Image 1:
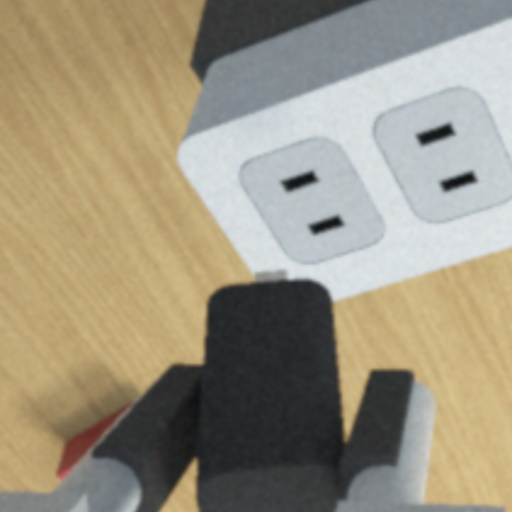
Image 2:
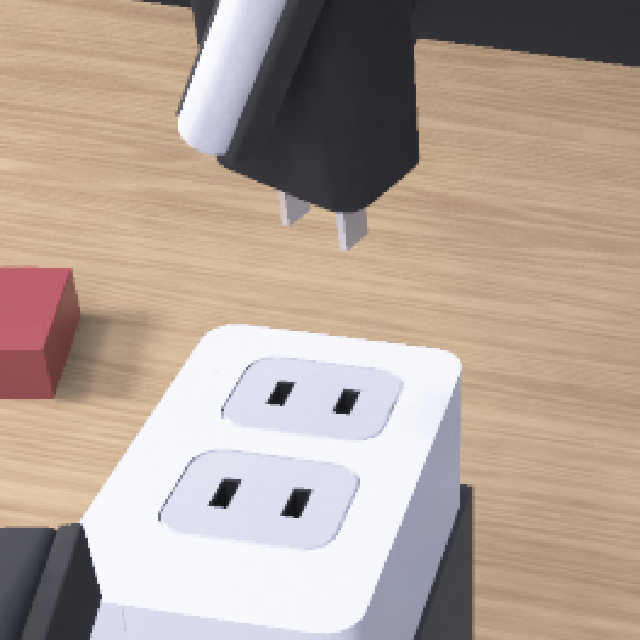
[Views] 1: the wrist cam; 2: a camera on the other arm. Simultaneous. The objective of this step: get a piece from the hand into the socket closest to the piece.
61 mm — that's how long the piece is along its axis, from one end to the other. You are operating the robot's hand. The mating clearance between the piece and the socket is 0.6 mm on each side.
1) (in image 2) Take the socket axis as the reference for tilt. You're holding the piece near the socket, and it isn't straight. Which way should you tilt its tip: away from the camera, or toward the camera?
toward
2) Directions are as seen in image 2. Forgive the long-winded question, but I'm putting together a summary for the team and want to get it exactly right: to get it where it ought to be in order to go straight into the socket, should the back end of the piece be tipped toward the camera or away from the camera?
Away
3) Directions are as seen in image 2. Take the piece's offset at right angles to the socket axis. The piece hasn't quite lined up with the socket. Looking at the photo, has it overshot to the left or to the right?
It has overshot to the right.
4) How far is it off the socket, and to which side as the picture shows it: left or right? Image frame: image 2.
3.5 mm to the right
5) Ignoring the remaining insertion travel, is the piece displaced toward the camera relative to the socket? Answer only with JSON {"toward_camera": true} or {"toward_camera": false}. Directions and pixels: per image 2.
{"toward_camera": false}
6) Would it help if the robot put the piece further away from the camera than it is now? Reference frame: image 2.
No
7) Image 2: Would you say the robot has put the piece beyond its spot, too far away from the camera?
Yes
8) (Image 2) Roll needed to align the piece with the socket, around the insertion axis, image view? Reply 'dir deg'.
ccw 22
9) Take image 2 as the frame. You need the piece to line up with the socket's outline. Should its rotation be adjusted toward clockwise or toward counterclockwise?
It should be adjusted toward counterclockwise.
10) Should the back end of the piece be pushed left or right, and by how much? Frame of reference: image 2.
Right, 3°
